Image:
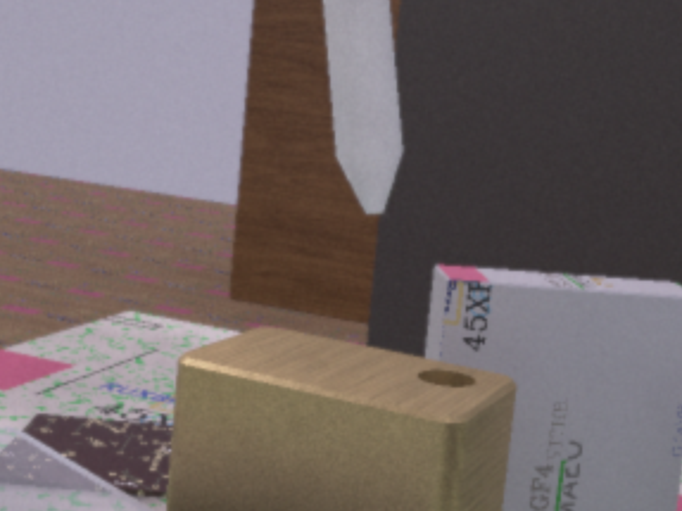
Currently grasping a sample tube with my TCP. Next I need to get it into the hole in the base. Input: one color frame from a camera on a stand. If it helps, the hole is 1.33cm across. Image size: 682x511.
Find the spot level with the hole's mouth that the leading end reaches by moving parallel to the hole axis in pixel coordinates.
(355, 414)
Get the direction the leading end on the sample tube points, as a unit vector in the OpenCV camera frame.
[0.09, 0.99, -0.11]
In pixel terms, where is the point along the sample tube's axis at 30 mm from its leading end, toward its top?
(361, 58)
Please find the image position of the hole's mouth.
(446, 378)
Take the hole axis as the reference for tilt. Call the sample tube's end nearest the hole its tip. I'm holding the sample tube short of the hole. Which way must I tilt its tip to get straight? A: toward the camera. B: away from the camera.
B
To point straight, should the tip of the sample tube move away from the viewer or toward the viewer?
away
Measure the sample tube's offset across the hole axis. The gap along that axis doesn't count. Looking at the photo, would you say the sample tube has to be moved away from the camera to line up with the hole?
Yes
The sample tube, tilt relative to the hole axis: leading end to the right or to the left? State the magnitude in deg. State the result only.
Right, 11°
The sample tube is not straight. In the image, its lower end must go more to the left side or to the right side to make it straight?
left
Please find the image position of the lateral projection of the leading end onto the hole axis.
(466, 201)
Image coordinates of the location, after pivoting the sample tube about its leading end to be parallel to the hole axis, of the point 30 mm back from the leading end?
(390, 53)
